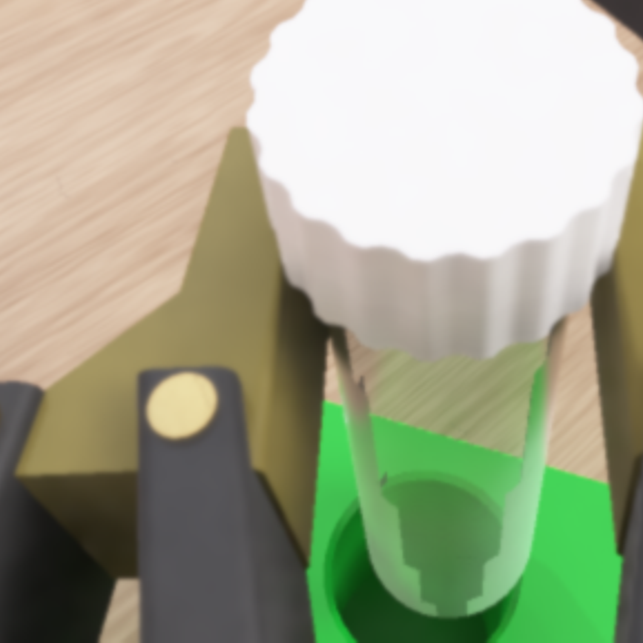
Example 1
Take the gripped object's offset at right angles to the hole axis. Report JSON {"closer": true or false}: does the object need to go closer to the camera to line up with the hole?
{"closer": true}
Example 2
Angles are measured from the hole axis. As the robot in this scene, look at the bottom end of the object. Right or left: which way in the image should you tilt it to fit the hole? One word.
left
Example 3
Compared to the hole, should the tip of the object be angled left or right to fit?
Left.
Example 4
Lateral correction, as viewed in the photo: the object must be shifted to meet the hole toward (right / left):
Left
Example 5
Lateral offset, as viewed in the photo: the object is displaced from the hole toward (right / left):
Right
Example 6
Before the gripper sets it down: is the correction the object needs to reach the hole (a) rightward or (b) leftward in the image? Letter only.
b
